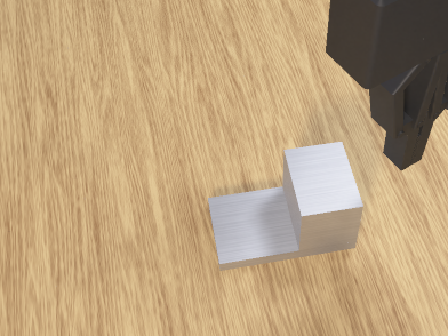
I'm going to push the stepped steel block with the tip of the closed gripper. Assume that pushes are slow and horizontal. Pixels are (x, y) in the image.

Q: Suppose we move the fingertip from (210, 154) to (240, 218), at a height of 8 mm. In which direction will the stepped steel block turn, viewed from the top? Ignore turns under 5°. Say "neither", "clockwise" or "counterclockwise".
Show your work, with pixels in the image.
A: In the image, it goes mostly down.
The center of mass is at (306, 205). Projected to the push's height, it's at (305, 216).
The push's line passes left of the center of mass.
Pushing down, left of the center of mass, turns it counterclockwise.
Answer: counterclockwise
